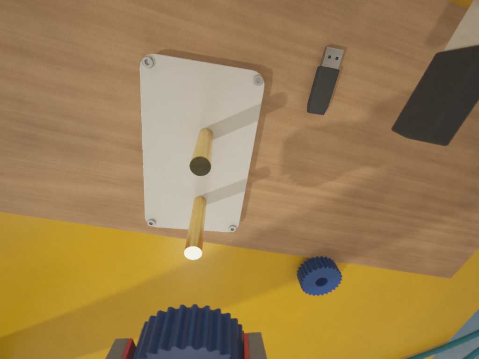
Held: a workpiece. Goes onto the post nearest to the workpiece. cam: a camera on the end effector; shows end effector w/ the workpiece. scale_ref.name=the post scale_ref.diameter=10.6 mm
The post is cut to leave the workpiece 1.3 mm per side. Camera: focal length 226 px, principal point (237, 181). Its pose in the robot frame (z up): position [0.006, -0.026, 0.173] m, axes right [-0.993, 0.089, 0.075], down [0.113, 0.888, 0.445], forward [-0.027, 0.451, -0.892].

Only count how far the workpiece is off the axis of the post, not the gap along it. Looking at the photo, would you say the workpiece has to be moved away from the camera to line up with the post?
No
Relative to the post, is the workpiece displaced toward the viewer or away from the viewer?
Away from the viewer
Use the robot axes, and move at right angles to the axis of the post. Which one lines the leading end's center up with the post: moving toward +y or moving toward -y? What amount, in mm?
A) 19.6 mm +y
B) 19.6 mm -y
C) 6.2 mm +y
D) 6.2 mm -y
D
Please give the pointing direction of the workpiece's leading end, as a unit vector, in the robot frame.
[-0.04, -0.03, -1.00]
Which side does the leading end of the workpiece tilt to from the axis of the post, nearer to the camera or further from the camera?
nearer
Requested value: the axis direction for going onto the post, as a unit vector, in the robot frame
[0.00, 0.00, -1.00]
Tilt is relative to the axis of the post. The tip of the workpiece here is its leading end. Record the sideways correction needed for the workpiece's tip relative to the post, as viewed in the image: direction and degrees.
Left, 2°
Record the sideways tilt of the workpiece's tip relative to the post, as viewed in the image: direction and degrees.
Right, 2°
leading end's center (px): (193, 335)
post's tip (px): (193, 253)
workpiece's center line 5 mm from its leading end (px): (192, 347)
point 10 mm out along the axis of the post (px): (191, 266)
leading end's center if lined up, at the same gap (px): (182, 327)
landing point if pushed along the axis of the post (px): (200, 259)
